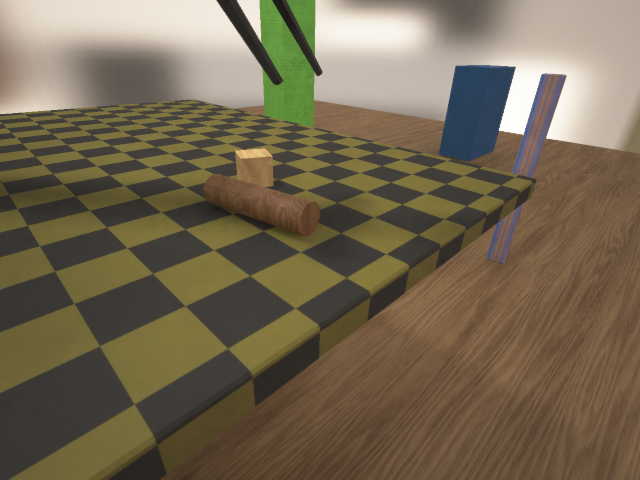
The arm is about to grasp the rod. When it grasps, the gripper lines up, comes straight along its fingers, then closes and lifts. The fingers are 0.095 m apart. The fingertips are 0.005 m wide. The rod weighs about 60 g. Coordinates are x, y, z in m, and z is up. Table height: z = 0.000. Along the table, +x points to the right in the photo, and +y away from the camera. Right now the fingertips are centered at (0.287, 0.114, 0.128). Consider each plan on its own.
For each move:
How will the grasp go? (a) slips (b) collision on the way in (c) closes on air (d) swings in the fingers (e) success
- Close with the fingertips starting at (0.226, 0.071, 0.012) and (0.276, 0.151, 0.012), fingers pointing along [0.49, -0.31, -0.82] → e
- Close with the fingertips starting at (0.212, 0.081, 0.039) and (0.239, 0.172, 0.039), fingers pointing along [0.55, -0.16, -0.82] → c
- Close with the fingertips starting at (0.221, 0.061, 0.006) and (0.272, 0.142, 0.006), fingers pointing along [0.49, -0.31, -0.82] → e
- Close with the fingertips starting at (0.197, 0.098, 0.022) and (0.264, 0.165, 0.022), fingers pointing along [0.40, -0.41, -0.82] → e
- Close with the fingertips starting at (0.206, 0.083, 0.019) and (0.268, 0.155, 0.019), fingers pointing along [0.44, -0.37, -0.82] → e
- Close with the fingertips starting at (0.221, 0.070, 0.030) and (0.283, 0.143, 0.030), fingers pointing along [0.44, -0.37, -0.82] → a
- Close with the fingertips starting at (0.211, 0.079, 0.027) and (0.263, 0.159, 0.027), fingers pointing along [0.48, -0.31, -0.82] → a
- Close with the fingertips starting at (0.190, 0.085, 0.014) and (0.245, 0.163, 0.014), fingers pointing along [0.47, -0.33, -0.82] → e
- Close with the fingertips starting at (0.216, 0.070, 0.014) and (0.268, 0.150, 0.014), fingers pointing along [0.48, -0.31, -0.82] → e
